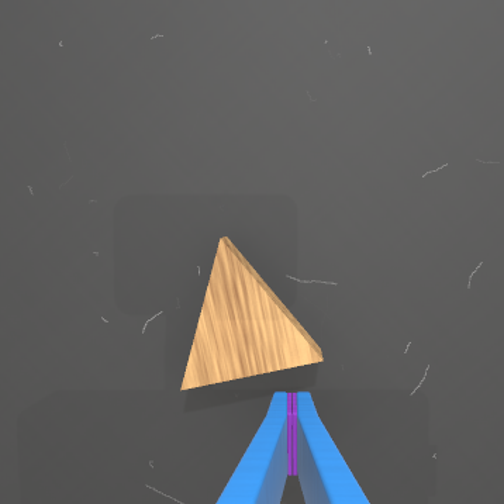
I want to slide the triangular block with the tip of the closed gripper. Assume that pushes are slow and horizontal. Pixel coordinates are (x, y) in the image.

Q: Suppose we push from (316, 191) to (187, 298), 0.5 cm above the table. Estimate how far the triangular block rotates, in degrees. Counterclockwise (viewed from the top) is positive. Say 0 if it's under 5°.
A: 60
